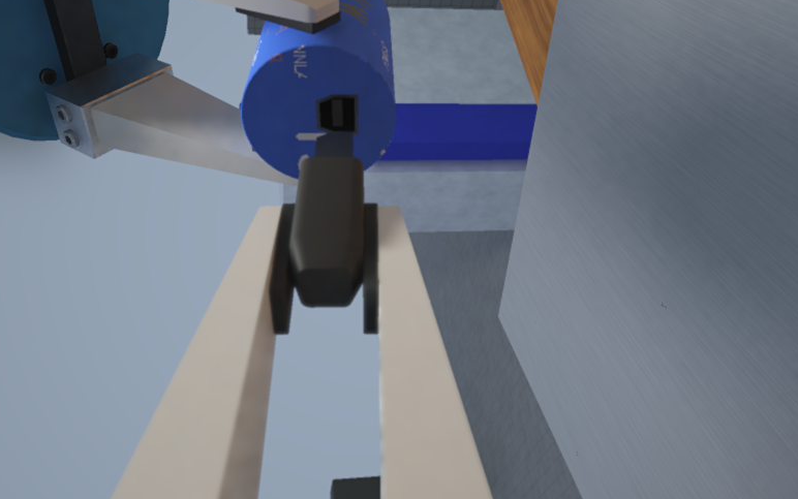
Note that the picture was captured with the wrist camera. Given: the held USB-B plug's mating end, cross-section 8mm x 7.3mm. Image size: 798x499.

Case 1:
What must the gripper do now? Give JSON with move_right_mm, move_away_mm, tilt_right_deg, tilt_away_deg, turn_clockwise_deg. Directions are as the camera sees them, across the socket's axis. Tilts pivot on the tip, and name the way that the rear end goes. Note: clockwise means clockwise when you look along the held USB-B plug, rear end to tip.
{"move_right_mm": -0.1, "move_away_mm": 0.1, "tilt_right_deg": 0, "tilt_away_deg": 0, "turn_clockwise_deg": 0}
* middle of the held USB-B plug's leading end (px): (335, 148)
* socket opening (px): (337, 114)
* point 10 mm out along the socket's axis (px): (335, 138)
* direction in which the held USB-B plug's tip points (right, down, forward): [0.00, -0.61, 0.79]

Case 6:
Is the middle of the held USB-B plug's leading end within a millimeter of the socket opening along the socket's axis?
no
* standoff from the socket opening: 14.2 mm
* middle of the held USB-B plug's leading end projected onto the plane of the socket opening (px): (337, 114)
